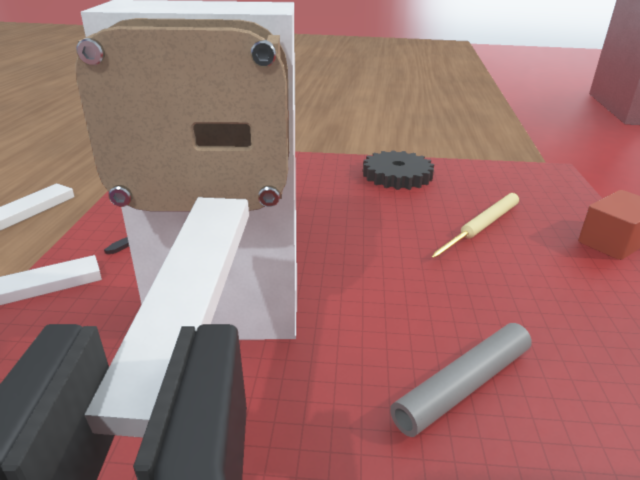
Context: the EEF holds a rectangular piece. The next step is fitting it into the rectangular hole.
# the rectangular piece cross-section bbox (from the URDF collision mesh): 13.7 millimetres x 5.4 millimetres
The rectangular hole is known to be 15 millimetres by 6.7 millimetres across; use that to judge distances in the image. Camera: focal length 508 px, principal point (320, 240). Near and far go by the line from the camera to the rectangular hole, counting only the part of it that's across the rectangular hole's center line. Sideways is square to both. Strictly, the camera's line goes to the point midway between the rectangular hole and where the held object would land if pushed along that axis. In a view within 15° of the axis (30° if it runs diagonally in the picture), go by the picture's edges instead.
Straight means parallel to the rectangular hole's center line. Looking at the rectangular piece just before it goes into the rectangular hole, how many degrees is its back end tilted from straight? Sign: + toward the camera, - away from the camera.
-8°
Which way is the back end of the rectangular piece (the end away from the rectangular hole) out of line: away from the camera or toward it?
Away from the camera
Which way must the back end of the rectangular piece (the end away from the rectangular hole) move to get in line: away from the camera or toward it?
Toward it
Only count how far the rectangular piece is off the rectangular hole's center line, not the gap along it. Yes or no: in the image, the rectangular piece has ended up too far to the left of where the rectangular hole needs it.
No
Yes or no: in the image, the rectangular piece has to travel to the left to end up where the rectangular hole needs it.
Yes
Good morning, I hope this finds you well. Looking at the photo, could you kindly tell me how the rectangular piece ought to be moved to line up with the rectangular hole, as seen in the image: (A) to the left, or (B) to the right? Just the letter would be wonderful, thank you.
A
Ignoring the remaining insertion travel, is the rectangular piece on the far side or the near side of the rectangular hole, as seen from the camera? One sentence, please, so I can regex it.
It is on the far side.
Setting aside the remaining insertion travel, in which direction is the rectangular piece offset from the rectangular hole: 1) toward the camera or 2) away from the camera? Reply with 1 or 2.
2
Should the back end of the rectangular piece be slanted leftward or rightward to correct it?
It should be slanted rightward.
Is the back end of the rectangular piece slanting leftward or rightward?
It slants leftward.
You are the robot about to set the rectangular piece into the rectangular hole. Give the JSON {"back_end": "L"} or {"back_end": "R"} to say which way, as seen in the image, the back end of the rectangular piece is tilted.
{"back_end": "L"}
